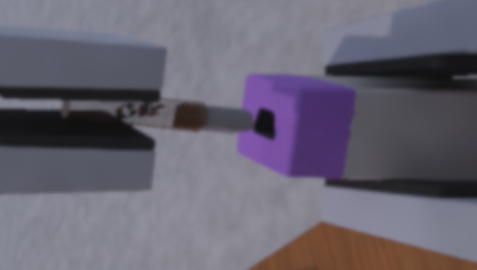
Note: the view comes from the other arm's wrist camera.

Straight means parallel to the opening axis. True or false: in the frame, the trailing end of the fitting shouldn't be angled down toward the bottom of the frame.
False
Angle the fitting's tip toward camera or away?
away
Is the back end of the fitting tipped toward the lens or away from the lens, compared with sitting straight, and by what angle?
Away from the lens, 7°
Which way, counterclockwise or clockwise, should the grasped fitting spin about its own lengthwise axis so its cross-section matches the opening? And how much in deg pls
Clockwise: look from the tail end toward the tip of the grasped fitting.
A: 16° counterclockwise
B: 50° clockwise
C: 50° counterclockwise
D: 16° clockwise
D
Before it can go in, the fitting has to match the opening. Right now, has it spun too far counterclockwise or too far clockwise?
counterclockwise
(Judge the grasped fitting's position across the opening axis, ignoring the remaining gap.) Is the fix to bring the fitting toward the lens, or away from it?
Away from the lens, 7.6 mm.
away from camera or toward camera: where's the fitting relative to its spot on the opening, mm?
toward camera, 7.6 mm
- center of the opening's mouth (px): (265, 123)
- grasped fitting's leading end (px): (248, 122)
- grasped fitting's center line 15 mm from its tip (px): (147, 111)
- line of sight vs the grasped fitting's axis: 70°
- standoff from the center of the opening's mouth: 6.4 mm
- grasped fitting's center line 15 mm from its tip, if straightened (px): (150, 120)
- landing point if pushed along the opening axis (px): (291, 123)
